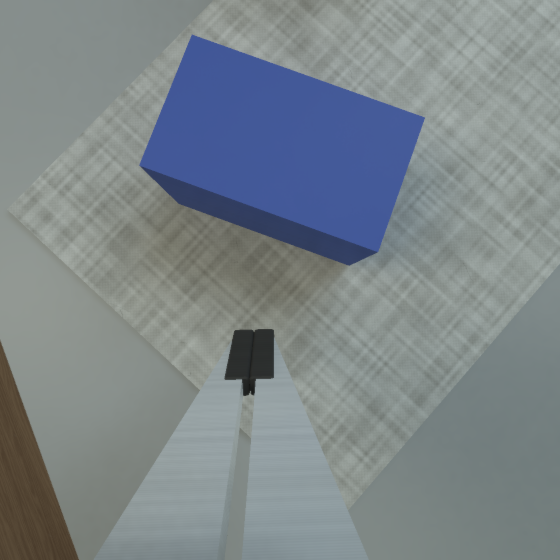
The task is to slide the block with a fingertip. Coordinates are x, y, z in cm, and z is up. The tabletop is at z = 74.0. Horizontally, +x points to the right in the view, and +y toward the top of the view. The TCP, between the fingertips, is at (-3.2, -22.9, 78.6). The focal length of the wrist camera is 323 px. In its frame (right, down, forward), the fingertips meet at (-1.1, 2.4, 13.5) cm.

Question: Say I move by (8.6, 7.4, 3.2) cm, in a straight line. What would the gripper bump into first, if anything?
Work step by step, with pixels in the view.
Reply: Path of the gripper's tip: (254, 337) to (505, 125)
Height above the table: 4.6 cm to 7.7 cm
Nothing is in the way.
Answer: Nothing
